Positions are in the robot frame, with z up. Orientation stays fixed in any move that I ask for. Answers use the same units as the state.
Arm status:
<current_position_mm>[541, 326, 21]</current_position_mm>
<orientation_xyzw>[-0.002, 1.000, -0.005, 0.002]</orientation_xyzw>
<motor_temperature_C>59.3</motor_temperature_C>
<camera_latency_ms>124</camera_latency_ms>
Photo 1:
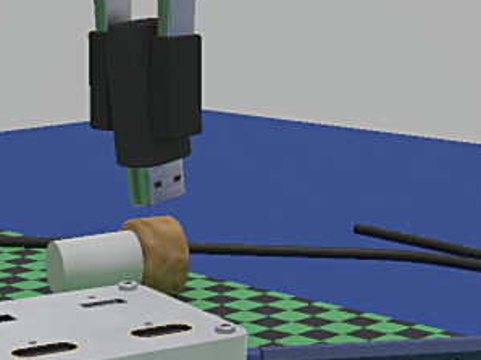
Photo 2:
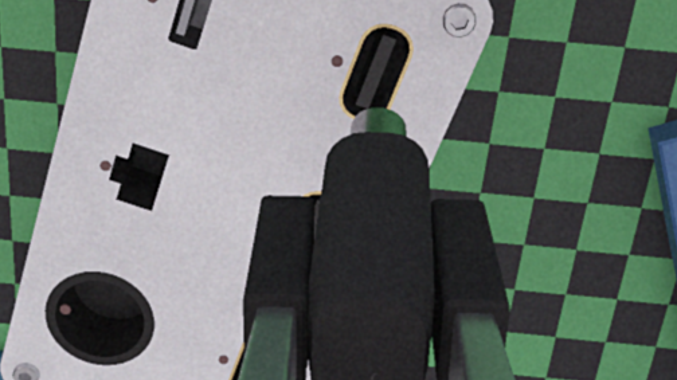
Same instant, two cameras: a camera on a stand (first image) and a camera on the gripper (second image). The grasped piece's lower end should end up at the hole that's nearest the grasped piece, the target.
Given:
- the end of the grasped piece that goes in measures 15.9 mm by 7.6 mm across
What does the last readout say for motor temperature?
59.3 C
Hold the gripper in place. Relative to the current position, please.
[0, 0, 0]
